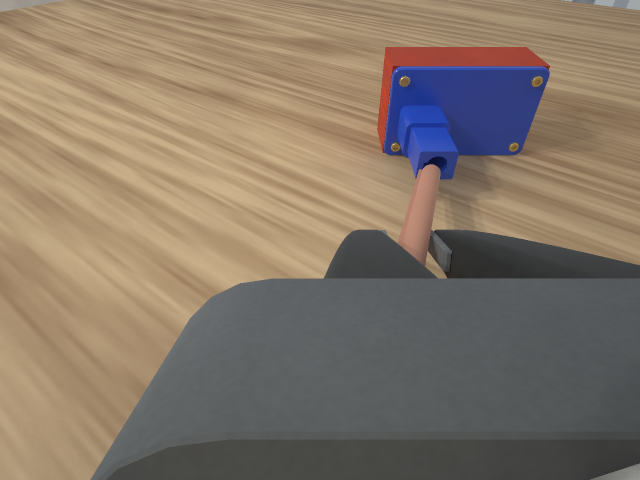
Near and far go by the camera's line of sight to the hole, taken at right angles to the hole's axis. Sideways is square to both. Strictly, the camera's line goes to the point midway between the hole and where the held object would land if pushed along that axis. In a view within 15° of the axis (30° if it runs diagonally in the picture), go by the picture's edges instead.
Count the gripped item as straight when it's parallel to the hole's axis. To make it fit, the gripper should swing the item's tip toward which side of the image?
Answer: Left

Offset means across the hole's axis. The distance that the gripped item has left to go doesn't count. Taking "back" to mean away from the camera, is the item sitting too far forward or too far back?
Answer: too far back

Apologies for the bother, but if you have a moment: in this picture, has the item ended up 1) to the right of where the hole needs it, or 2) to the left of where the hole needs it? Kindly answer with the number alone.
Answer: 2

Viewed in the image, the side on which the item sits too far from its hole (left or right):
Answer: Left

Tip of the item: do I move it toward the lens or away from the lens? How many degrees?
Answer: Toward the lens, 17°
